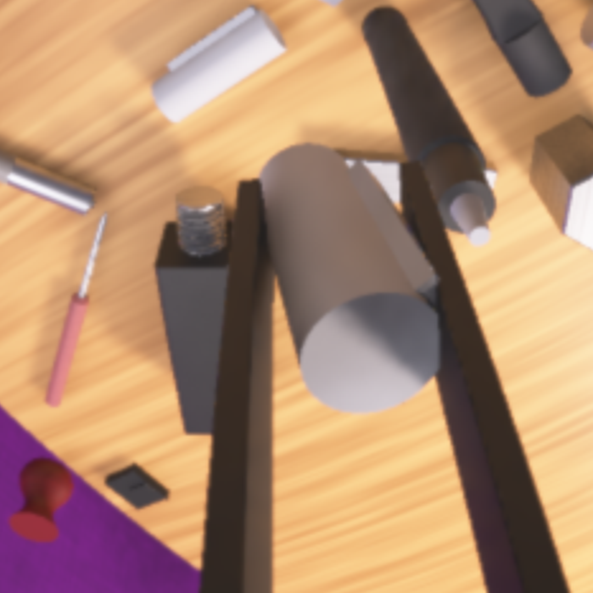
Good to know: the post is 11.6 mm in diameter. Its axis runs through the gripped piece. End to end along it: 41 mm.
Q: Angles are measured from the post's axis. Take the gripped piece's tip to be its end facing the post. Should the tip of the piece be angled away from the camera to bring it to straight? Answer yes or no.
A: no
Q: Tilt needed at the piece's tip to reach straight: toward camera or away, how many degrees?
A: Toward, 2.5°
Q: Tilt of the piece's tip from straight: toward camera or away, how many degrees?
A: Away, 2.5°
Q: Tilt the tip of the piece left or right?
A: Right
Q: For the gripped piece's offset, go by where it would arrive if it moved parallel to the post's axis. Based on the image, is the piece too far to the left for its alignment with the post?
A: Yes
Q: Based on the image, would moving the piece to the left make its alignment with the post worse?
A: Yes
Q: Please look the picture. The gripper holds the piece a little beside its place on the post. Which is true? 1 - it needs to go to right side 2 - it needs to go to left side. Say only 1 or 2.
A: 1
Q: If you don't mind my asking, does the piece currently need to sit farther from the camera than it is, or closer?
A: farther
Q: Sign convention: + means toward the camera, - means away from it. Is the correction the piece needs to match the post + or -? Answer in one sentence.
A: The correction is -.
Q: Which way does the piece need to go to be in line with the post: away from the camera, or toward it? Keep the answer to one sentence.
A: It needs to go away from the camera.
